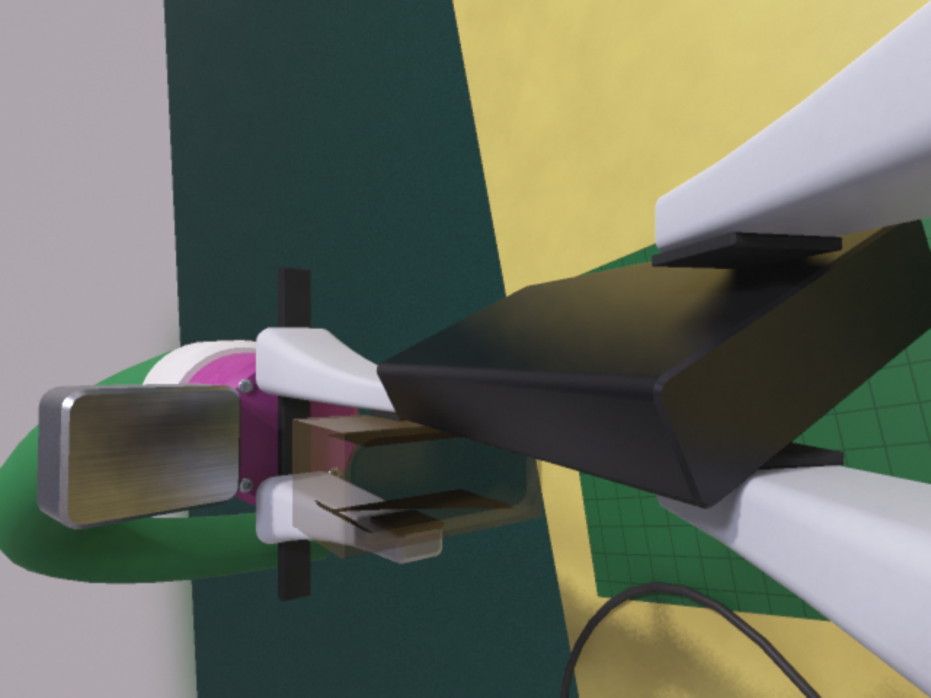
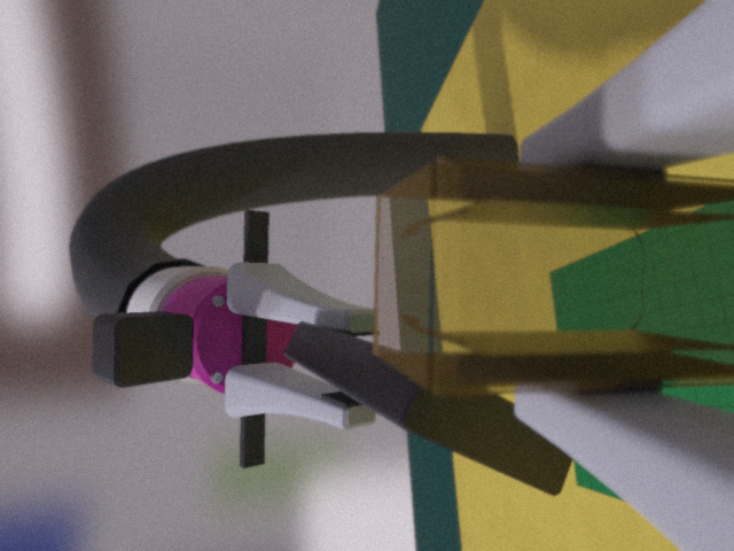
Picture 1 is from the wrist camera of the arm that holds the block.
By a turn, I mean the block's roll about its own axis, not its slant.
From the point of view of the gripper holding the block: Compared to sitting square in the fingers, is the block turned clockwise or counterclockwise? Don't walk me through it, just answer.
Counterclockwise
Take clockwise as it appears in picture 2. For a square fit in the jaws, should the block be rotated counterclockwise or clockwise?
Counterclockwise
